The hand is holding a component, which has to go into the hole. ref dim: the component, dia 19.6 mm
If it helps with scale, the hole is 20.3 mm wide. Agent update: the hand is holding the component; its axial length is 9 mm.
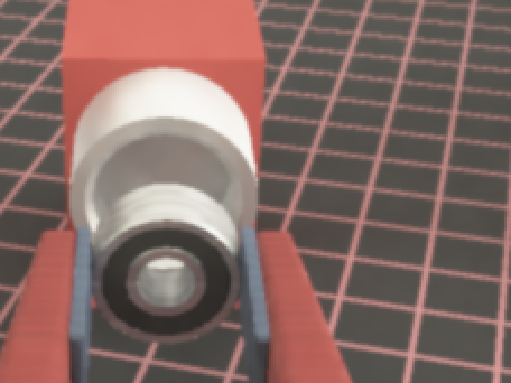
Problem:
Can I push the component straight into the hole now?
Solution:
Yes. It's lined up and straight, so push it straight in.
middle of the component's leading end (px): (165, 248)
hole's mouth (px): (163, 202)
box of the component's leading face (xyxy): [92, 184, 237, 307]
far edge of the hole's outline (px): (165, 261)
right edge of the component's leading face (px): (237, 246)
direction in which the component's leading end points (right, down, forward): [0.01, -0.54, 0.84]
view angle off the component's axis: 32°
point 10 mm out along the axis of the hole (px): (164, 238)
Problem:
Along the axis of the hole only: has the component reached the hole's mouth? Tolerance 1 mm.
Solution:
no
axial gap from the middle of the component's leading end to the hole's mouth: 12.7 mm
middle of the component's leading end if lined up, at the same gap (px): (165, 248)
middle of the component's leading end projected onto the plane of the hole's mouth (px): (163, 201)
